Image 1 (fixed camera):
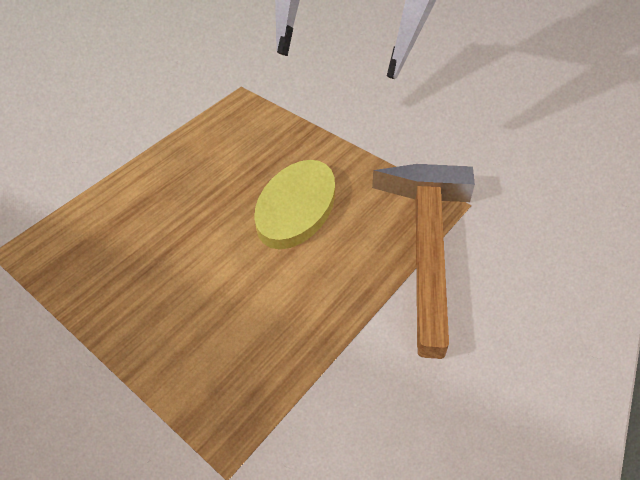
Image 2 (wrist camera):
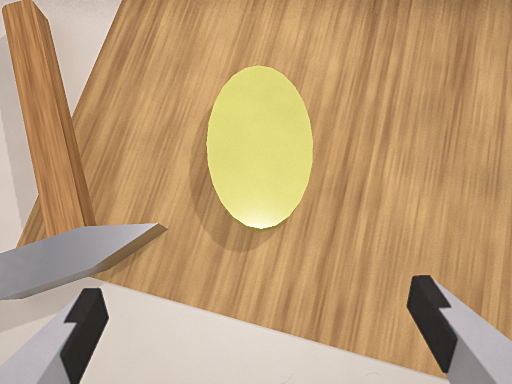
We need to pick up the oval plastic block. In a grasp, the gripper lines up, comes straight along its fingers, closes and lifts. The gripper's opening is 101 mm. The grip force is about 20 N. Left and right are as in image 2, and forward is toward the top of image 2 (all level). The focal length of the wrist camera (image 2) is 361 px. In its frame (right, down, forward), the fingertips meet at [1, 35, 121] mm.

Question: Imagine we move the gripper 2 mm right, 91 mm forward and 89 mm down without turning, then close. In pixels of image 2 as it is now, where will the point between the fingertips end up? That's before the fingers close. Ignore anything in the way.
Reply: [261, 141]

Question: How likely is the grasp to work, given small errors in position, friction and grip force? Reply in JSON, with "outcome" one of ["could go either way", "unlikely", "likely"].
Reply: {"outcome": "likely"}

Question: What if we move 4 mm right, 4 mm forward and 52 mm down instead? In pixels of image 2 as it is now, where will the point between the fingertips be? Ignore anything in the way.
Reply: [264, 283]

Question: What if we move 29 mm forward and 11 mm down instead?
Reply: [257, 217]
